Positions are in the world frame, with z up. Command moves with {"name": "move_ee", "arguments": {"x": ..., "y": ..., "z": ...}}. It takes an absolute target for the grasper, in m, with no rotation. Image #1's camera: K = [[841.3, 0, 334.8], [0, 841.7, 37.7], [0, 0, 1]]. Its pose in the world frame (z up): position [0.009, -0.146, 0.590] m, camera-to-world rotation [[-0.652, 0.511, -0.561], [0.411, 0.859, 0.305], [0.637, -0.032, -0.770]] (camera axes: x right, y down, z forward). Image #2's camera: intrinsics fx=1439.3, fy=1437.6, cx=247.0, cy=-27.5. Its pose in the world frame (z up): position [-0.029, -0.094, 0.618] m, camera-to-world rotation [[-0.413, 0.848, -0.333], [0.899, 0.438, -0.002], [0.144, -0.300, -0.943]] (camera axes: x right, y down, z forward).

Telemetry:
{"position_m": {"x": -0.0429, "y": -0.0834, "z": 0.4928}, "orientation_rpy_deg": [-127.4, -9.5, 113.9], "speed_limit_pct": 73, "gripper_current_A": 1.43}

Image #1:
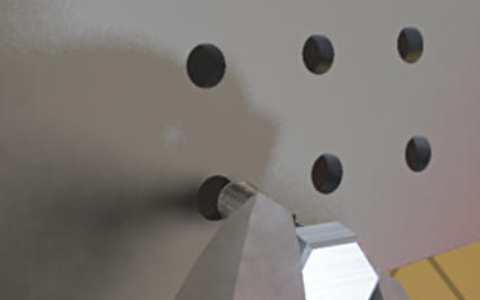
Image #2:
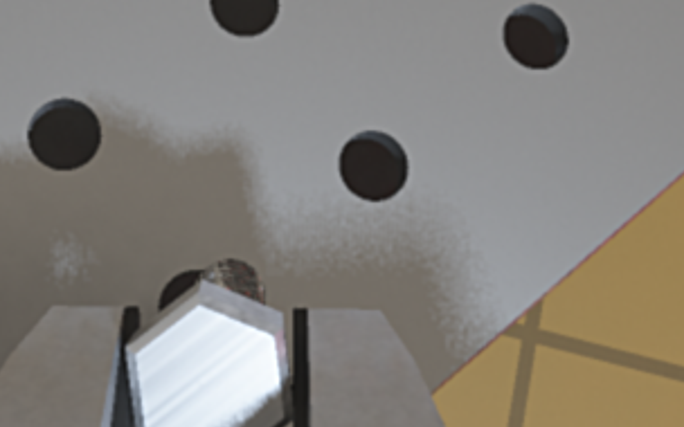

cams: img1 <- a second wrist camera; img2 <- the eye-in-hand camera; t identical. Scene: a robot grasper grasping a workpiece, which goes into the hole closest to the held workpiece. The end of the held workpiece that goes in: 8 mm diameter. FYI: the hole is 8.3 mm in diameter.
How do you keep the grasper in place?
{"name": "move_ee", "arguments": {"x": -0.0429, "y": -0.0834, "z": 0.4928}}
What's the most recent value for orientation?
[-127.4, -9.5, 113.9]
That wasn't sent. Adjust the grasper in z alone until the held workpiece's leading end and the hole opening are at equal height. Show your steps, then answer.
Now at {"x": -0.0429, "y": -0.0834, "z": 0.4928}
Move by {"x": 0.0000, "y": 0.0000, "z": -0.0012}
x: -0.0429 + 0.0000 = -0.0429
y: -0.0834 + 0.0000 = -0.0834
z: 0.4928 - 0.0012 = 0.4916
Answer: {"name": "move_ee", "arguments": {"x": -0.0429, "y": -0.0834, "z": 0.4916}}
